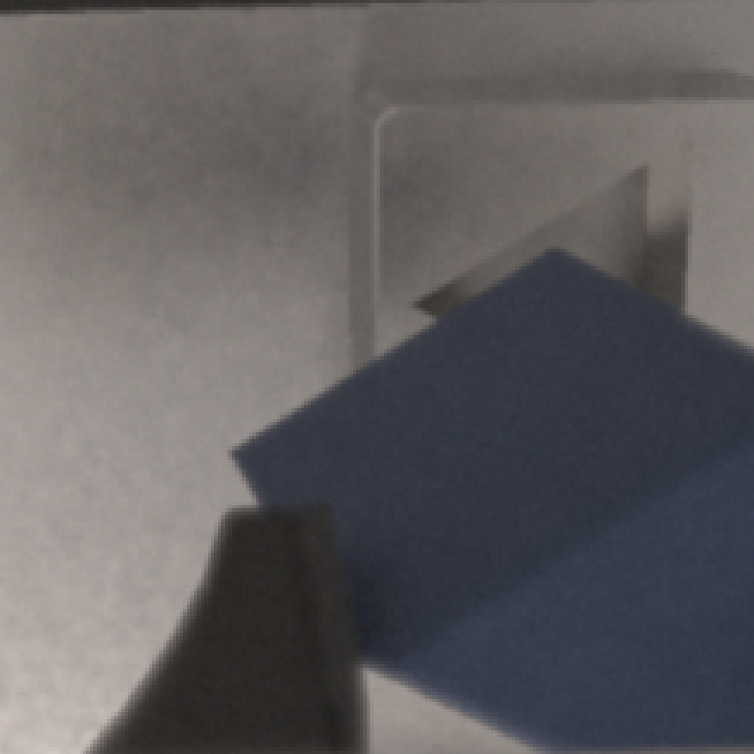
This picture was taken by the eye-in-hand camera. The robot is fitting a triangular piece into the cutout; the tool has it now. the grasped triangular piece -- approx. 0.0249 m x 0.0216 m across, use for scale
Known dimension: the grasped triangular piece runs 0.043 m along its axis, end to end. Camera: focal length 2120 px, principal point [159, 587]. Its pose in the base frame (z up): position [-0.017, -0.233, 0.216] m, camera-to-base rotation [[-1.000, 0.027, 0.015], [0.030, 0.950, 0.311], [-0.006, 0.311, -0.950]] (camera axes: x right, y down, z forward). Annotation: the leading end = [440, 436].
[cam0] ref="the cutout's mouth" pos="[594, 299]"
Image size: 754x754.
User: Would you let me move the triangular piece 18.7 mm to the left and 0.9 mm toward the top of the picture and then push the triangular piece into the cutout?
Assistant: No. That move goes the wrong way. Swing the triangular piece's rear end 7° to the left, pivoting on its leading end. Shift the triangular piece 18.7 mm to the right and 0.9 mm toward the top of the picture. Then slide it straight in.

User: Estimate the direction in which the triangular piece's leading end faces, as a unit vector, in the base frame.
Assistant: [0.12, 0.00, -0.99]

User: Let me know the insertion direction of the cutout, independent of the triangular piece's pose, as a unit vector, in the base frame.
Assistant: [0.00, 0.00, -1.00]

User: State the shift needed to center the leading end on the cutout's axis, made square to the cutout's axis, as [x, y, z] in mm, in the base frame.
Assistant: [-18.7, -0.4, 0.0]

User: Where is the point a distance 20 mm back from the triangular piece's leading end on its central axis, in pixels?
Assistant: [521, 517]

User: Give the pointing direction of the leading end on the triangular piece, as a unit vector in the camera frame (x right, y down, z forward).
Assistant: [-0.11, -0.30, 0.95]

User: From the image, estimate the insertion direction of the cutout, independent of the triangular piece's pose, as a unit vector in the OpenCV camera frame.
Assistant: [0.01, -0.31, 0.95]

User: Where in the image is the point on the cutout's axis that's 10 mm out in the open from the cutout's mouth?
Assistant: [617, 321]

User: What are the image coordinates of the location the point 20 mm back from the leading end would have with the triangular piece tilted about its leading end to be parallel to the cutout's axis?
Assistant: [481, 520]

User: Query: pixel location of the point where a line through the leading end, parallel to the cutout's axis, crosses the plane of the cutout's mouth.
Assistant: [378, 310]

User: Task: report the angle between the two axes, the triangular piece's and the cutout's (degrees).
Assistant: 7
